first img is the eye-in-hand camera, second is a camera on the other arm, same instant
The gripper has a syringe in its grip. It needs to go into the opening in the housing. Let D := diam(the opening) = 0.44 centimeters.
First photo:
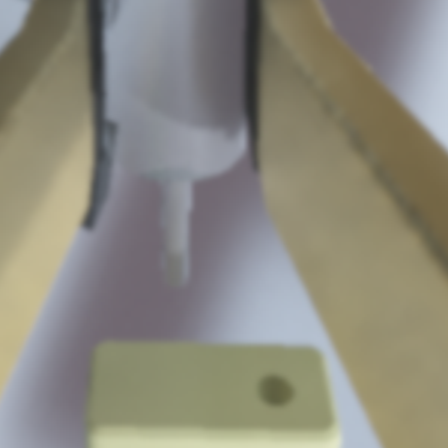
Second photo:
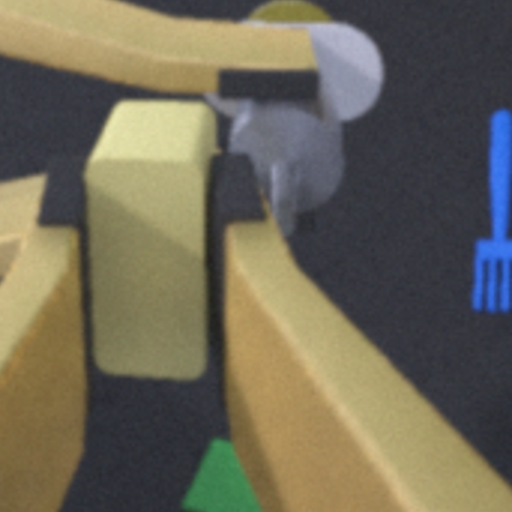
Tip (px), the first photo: (175, 278)
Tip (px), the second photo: (283, 226)
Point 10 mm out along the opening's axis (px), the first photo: (276, 318)
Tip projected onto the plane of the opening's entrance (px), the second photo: (283, 230)
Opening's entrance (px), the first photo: (274, 390)
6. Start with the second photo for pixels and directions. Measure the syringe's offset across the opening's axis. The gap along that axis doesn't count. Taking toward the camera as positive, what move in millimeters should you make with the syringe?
8.9 mm
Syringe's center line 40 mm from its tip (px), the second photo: (286, 117)
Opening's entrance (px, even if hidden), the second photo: (160, 147)
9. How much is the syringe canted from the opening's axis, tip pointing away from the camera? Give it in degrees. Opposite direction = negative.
0
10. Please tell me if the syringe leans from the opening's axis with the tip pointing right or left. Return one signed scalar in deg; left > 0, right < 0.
0
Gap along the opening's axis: 1.1 mm
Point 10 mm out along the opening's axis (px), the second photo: (169, 120)
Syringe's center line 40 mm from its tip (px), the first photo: (173, 2)
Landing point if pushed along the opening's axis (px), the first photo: (175, 285)
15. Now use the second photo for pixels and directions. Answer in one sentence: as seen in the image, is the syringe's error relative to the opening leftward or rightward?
Its error is rightward.
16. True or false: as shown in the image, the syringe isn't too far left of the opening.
True
